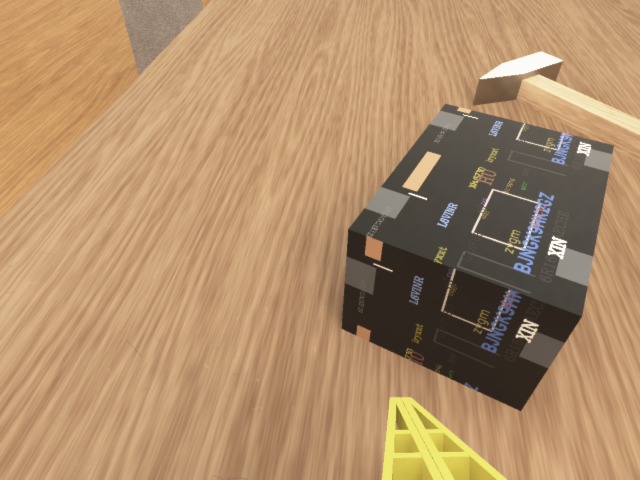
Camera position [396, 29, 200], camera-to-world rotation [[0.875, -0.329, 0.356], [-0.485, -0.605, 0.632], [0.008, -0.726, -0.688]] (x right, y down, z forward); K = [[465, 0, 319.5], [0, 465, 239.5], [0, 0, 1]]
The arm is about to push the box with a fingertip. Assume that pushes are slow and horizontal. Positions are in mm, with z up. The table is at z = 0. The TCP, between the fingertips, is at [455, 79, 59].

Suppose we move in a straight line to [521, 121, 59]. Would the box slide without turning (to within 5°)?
Yes.
